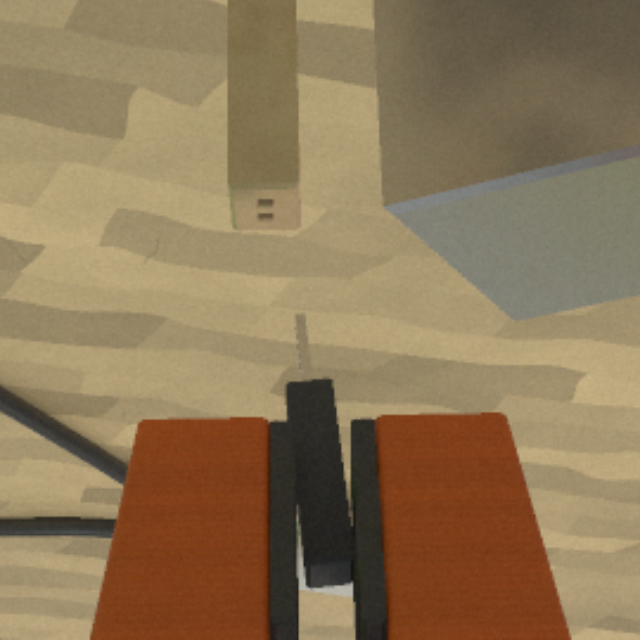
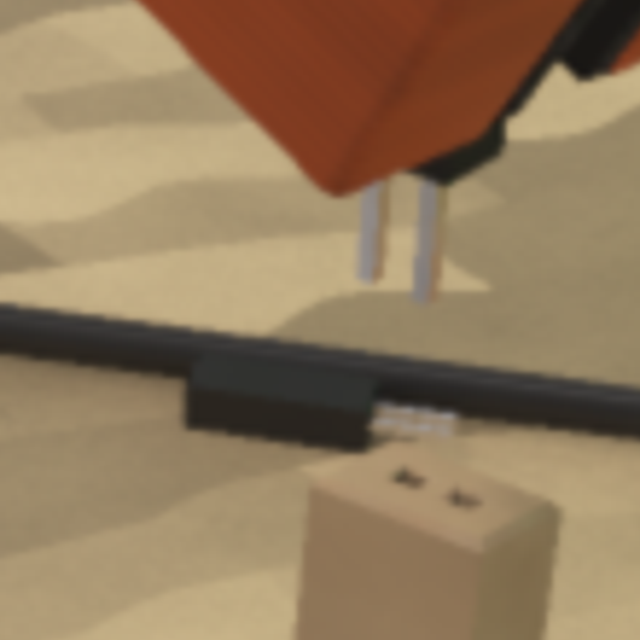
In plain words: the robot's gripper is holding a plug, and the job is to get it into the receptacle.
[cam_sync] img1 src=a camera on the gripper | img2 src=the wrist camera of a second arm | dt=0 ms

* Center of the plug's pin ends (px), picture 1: [300, 322]
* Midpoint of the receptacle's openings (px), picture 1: [265, 210]
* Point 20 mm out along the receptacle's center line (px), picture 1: [267, 456]
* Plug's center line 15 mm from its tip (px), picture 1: [323, 512]
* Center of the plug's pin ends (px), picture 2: [397, 288]
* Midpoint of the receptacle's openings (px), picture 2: [436, 487]
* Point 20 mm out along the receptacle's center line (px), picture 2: [496, 11]
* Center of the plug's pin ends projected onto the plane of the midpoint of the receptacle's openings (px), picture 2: [372, 497]
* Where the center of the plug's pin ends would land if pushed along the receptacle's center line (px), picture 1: [297, 216]
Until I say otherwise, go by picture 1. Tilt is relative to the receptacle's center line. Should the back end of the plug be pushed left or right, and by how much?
Left, 5.3°
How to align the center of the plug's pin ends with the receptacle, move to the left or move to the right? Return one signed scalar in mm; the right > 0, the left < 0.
-2.6
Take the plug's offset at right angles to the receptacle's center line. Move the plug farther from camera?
No
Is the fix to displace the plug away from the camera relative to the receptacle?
No
